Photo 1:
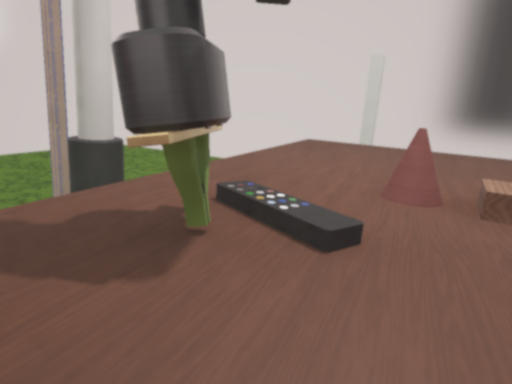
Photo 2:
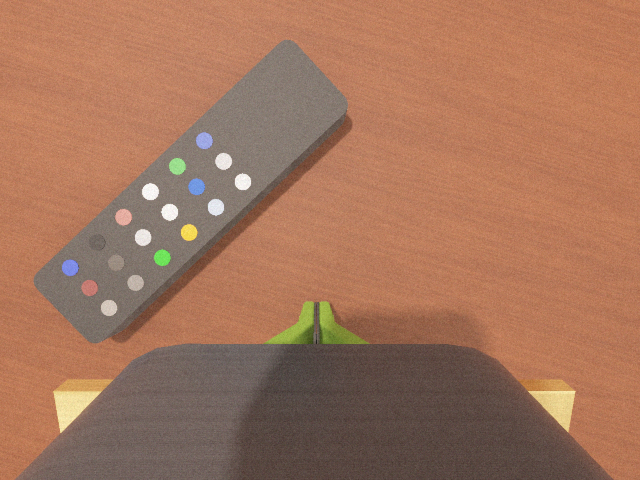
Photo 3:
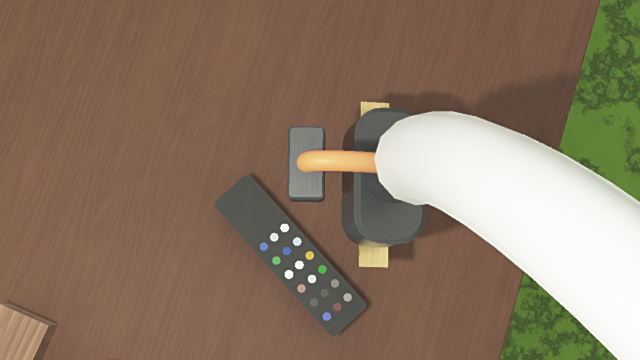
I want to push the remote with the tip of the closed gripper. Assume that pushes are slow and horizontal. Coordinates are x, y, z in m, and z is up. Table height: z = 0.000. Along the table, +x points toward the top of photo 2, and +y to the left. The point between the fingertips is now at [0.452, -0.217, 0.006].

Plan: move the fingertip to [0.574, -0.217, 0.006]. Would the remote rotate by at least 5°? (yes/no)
yes

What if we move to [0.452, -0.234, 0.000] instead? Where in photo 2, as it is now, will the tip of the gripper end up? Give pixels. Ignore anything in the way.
[350, 314]

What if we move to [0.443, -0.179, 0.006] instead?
[234, 337]

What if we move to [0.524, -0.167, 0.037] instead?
[179, 147]
